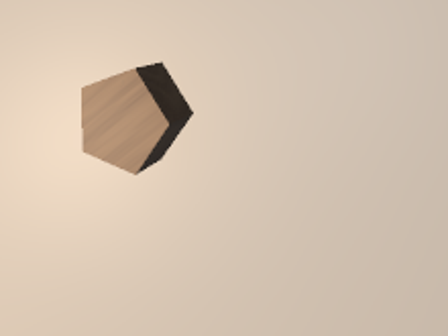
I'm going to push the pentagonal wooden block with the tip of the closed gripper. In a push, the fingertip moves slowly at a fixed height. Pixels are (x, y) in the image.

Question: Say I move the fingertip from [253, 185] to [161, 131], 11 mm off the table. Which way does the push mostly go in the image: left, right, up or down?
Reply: left

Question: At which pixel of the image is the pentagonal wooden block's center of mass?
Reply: [133, 115]

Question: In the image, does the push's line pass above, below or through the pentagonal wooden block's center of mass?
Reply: Through it

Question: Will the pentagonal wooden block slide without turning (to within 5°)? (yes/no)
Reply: yes
